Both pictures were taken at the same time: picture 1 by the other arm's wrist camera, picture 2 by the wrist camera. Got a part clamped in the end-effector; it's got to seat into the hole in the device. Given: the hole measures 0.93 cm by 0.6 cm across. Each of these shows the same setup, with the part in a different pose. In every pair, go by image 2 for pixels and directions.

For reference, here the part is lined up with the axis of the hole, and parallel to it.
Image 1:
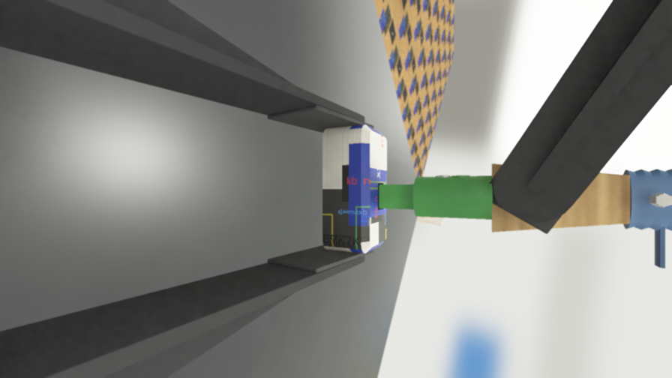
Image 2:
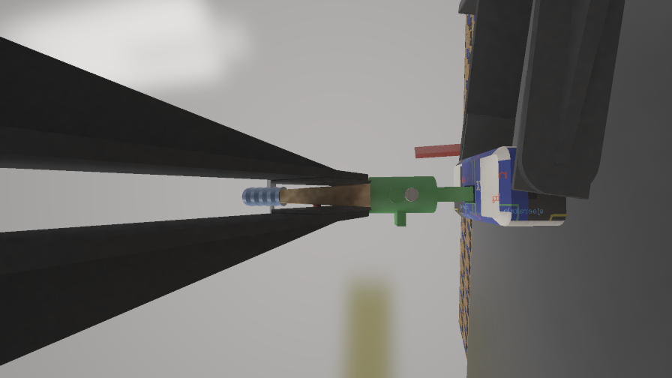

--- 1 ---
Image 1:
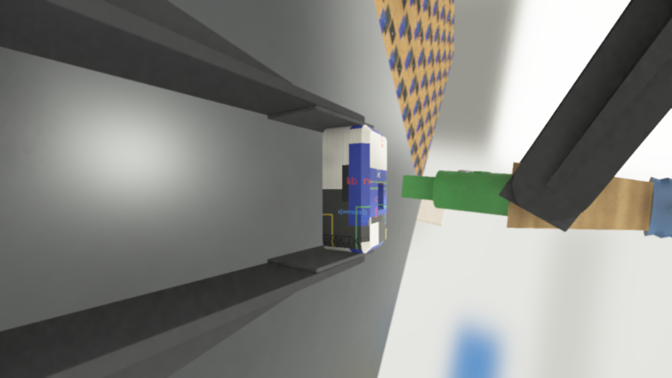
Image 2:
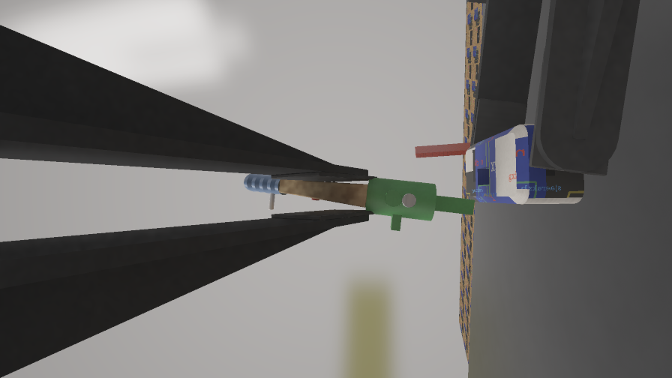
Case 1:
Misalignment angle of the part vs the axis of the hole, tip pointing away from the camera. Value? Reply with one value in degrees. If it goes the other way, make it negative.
-5
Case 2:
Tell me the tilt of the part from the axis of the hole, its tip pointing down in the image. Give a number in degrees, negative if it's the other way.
+7
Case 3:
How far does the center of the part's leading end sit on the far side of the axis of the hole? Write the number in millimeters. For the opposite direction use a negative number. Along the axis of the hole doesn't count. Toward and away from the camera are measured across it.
-3.6
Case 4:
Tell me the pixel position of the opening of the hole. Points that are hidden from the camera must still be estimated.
(483, 176)

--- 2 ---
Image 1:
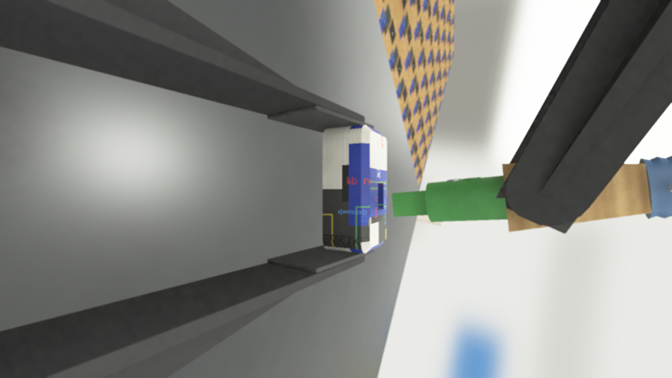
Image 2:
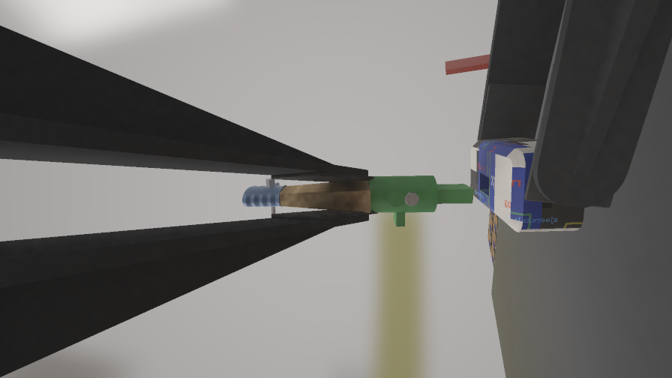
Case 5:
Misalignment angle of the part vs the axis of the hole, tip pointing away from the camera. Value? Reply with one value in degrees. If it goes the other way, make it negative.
+6
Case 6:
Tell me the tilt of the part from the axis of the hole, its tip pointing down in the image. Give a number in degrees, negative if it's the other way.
+2
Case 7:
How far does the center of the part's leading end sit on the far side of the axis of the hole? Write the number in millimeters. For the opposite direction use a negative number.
+3.8
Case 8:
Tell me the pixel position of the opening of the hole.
(484, 184)

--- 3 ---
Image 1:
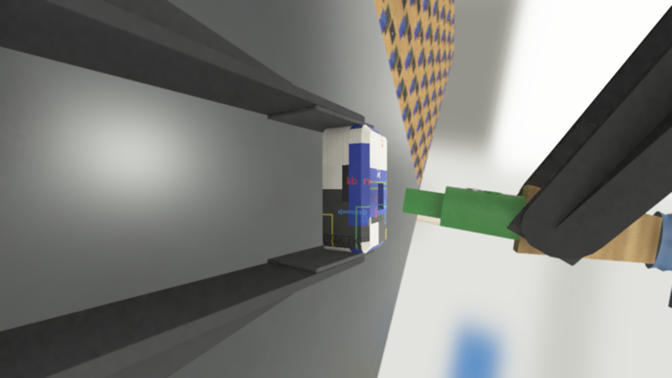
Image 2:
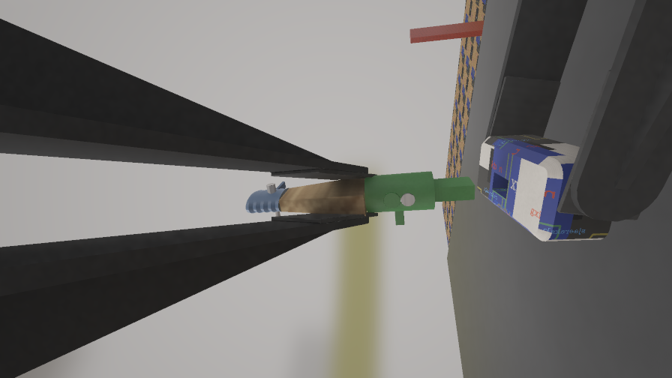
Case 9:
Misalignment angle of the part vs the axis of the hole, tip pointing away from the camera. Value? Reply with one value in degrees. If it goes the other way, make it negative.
-10
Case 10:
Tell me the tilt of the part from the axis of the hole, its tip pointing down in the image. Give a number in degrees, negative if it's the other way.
-1
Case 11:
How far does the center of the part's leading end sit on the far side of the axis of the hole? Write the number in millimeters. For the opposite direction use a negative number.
+1.4
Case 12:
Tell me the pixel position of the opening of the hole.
(499, 185)

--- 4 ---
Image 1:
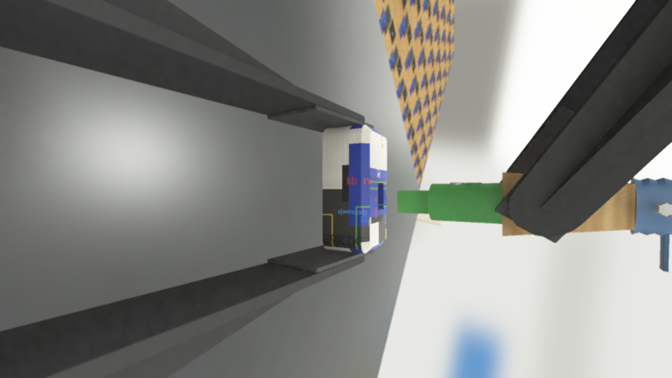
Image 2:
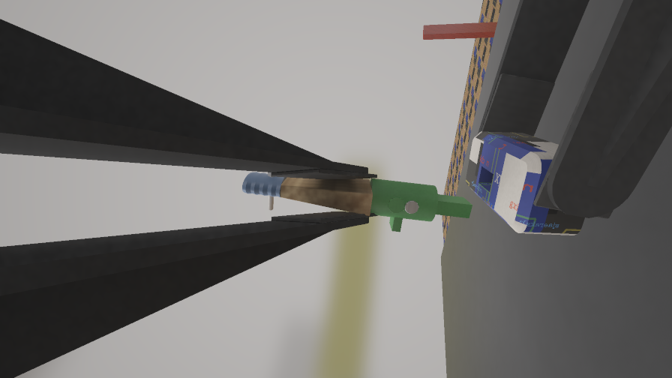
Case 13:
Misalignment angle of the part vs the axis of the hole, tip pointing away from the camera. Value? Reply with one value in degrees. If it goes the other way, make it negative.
+2
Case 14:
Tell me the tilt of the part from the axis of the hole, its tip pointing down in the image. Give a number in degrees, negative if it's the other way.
+5
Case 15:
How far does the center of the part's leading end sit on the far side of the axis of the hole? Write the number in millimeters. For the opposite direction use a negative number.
+5.9
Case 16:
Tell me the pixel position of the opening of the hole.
(485, 178)
